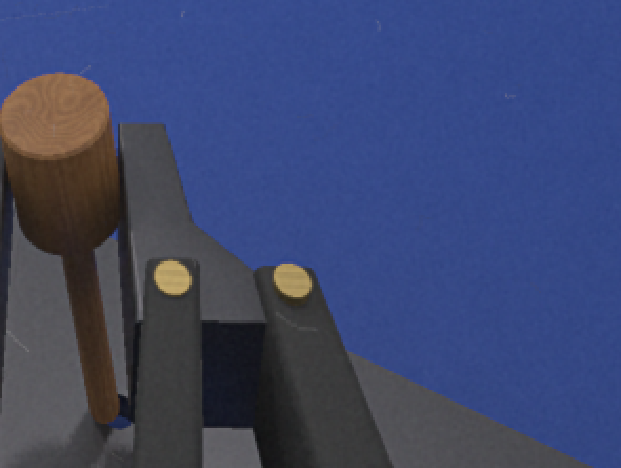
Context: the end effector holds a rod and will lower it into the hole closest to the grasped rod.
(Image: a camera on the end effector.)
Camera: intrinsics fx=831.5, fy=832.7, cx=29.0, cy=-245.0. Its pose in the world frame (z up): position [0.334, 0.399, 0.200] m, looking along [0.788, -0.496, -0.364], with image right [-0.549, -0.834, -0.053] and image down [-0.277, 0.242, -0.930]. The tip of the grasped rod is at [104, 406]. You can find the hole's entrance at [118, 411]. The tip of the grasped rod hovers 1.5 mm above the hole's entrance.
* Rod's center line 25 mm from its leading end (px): [87, 312]
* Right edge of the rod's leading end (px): [119, 406]
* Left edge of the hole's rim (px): [102, 411]
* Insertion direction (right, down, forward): [0.05, 0.93, 0.36]
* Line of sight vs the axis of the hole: 30°
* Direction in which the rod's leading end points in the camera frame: [0.14, 0.92, 0.36]
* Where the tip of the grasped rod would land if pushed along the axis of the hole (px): [104, 411]
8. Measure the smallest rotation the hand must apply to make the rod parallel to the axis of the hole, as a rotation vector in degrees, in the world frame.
[4, -3, 0]
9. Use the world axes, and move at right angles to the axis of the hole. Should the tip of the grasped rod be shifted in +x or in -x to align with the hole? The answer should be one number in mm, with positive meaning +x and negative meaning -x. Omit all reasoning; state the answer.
-1.5
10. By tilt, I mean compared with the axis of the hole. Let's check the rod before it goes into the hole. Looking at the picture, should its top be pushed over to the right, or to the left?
Right
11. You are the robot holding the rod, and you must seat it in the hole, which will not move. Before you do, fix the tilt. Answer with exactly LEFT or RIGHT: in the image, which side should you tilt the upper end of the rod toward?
RIGHT
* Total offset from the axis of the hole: 2.6 mm
